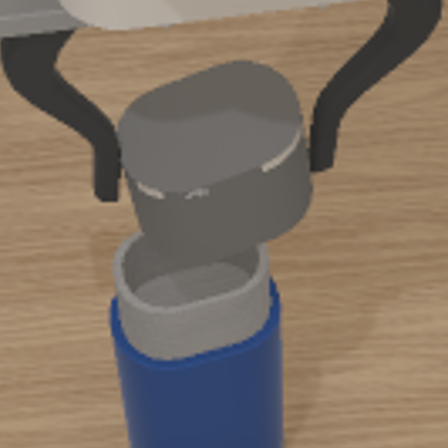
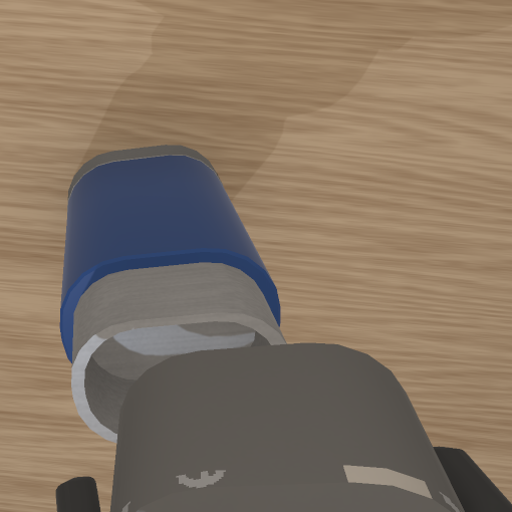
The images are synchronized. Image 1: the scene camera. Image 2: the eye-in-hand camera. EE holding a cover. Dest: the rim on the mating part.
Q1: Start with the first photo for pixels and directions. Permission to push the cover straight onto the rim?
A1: No. Tilt the cover's tail end 5 degrees right, pivoting on its leading end. Turn it 3 degrees clockwise, as seen from its tail end. Move the cover 9.8 mm left and 4.4 mm closer to the camera. Then guide it straight on.
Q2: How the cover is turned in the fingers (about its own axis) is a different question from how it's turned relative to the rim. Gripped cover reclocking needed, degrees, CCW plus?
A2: -7°
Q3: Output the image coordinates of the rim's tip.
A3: [190, 261]
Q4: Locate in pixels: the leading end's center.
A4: [224, 201]
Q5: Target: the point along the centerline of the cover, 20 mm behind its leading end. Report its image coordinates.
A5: [214, 152]
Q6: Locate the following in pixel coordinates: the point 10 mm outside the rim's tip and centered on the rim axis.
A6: [188, 238]
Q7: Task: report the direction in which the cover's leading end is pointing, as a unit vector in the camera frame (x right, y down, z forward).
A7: [0.09, 0.39, 0.91]
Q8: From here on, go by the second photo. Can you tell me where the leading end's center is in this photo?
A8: [259, 431]
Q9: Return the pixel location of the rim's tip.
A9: [180, 382]
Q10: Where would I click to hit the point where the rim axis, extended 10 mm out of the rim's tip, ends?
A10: [187, 415]
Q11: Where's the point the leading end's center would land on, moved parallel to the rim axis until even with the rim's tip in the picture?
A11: [238, 368]
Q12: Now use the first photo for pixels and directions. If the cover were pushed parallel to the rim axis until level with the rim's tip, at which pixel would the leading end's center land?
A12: [227, 245]
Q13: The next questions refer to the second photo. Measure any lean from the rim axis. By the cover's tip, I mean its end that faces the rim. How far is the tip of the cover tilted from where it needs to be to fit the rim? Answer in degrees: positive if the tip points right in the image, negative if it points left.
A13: +6°
